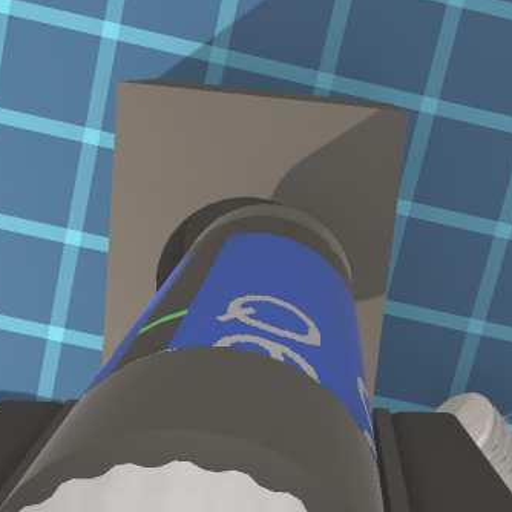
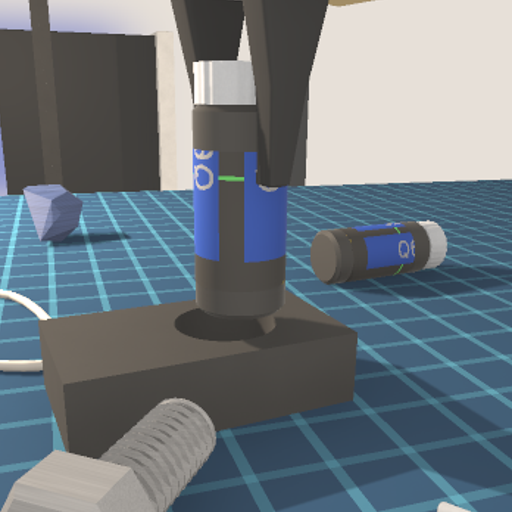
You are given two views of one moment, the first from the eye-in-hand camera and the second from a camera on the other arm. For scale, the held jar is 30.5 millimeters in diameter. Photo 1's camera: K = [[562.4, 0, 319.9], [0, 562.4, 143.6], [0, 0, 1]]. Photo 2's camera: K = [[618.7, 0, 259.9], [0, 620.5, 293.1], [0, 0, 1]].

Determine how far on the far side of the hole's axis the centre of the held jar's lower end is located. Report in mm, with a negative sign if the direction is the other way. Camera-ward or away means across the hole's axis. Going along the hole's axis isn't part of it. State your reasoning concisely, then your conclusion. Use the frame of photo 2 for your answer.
Photo 2: leading end at [240, 306], hole at [225, 321]
Photo 1: leading end at [268, 282], hole at [247, 286]
Let g be the gap along the axis, d the offset away from photo 2's camera, and s the offset to the right in photo 2
s ≈ 5.2 mm
In photo 2 it looks 5.2 mm out along the axis: 0.94 g + 0.35 d = 5.2
In photo 1 it looks 3.5 mm across the axis (right is positive): -0.98 d + 0.2 s = 3.5
Solving: g = 6.5 mm, d = -2.5 mm
=> -2.5

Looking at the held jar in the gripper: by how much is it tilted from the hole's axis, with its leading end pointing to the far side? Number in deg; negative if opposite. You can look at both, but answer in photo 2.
0

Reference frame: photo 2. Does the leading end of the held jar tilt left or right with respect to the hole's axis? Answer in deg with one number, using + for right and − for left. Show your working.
Leading end at [240, 306]
50 mm back along its center line: [240, 158]
If it were straight, that would be at [241, 158]
The difference has a component of 0.6 px left
At about 3.12 px/mm, that's 0.6 / 3.12 = 0.2 mm
Its back end leans asin(0.2 / 50) = 0° that way
=> 0

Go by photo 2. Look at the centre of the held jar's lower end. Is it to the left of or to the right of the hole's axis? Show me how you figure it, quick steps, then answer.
Leading end at [240, 306], hole at [225, 321]
Gap along the axis ≈ 6.5 mm
Pushed straight in, it lands at [240, 324]
Its miss has a component of 15.0 px right
Scale that way ≈ 2.86 px/mm
Offset = 15.0 / 2.86 = 5.2 mm
=> right

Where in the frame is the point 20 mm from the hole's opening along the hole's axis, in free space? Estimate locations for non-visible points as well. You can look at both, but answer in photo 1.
[232, 334]

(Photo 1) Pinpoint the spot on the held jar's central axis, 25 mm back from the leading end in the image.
[251, 349]

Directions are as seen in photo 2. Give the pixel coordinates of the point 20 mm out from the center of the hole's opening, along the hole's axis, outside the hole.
[225, 266]

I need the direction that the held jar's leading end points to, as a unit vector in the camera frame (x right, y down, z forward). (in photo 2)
[-0.01, 0.95, 0.30]

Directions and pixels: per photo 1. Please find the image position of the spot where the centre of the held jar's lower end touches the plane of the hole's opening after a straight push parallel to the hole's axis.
[271, 269]
